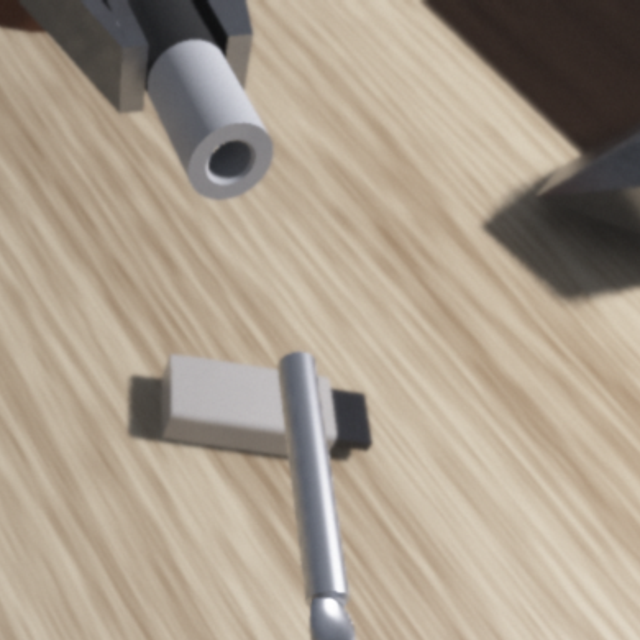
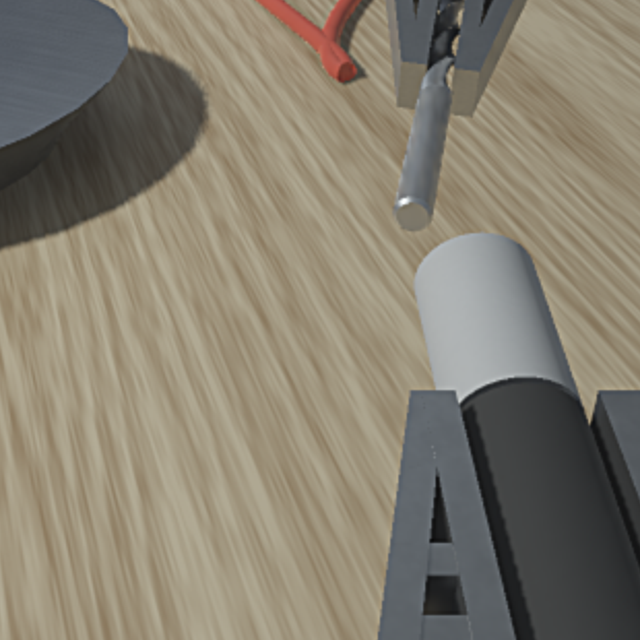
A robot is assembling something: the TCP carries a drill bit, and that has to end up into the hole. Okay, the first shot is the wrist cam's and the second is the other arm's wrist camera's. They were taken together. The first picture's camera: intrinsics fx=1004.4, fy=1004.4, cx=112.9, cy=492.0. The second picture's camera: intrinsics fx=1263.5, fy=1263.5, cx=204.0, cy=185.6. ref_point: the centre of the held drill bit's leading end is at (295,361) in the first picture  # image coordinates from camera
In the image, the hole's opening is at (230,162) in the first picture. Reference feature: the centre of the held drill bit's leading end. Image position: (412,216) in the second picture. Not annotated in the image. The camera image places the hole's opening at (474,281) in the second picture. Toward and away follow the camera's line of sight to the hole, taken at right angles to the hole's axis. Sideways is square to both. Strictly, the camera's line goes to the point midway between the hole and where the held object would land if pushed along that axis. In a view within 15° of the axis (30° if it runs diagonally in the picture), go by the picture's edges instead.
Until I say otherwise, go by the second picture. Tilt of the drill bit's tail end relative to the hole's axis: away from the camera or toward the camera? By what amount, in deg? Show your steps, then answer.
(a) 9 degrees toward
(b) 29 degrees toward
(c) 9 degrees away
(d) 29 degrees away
Leading end at (412,216)
50 mm back along its center line: (445,46)
If it were straight, that would be at (365,13)
The difference has a component of 46.5 px away from the camera
At about 6.04 px/mm, that's 46.5 / 6.04 = 7.7 mm
Its tail end leans asin(7.7 / 50) = 9° that way, so its leading end points toward the camera
=> c
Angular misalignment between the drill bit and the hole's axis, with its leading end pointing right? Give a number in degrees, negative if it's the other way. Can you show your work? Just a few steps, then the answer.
Leading end at (412,216)
50 mm back along its center line: (445,46)
If it were straight, that would be at (365,13)
The difference has a component of 69.8 px right
At about 6.99 px/mm, that's 69.8 / 6.99 = 10.0 mm
Its tail end leans asin(10.0 / 50) = 12° that way, so its leading end points left
=> -12
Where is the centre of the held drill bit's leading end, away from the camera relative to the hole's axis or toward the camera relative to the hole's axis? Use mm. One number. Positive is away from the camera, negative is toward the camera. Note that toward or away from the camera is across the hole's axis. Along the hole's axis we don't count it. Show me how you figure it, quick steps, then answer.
The second picture: leading end at (412,216), hole at (474,281)
The first picture: leading end at (295,361), hole at (230,162)
Let g be the gap along the axis, d the offset away from the second picture's camera, and s the offset to the right in the second picture
s ≈ -4.4 mm
In the second picture it looks 8.7 mm out along the axis: 0.65 g - 0.76 d - 0.02 s = 8.7
In the first picture it looks 23.6 mm out along the axis: 0.66 g + 0.51 d - 0.55 s = 23.6
Solving: g = 24.6 mm, d = 9.7 mm
=> 9.7
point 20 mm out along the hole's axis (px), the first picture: (287,269)
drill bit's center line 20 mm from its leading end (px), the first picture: (315,506)
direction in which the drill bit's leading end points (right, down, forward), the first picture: [-0.01, -0.86, 0.52]
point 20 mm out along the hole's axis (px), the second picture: (441,160)
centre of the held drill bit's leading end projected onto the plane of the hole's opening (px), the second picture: (446,366)
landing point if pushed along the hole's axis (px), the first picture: (230,229)
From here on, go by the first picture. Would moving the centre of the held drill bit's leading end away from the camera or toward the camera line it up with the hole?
toward
